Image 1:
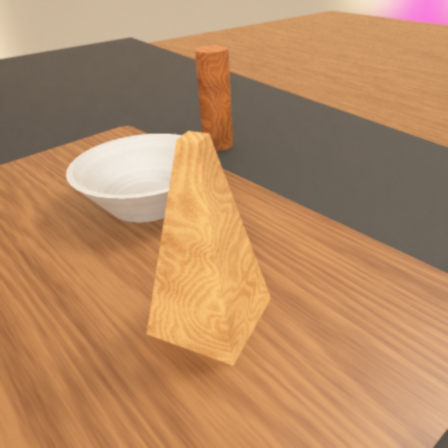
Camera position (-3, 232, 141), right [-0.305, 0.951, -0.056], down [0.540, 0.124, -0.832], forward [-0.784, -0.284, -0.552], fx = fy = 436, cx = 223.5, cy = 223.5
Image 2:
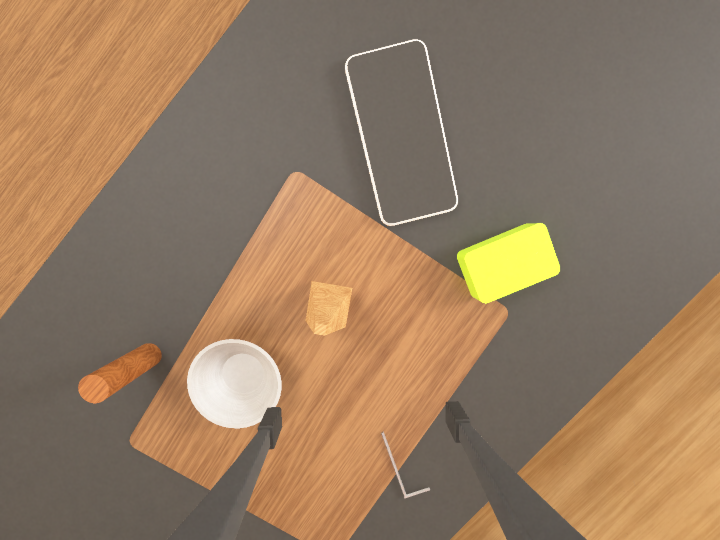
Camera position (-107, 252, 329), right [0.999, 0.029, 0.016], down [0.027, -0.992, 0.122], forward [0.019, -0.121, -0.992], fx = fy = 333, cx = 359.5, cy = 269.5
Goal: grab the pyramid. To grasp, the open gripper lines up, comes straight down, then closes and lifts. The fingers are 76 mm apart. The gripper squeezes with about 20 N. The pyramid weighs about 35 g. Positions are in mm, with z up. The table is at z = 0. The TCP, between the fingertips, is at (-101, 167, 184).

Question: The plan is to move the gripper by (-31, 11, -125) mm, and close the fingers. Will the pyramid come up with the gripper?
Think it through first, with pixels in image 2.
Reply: Open fingertips: (277, 320) and (368, 317)
Their height above the table: 58 mm
Way in: clear.
The fingers overlap it by 26 mm from their tips.
Width at the pads: 19 mm
Once gripped, the pads press on it about 15° from head-on.
Weight: about 35 g
Center of mass: (326, 310), 1 mm horizontally from the middle of where it's gripped
The pads can hold that.
Answer: Yes.

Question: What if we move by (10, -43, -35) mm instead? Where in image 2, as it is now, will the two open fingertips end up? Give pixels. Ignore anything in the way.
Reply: (311, 453) and (441, 449)

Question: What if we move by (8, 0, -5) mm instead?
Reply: (300, 412) and (458, 406)

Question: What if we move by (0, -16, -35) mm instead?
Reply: (295, 409) and (427, 405)

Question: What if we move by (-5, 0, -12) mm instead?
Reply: (276, 403) and (428, 398)
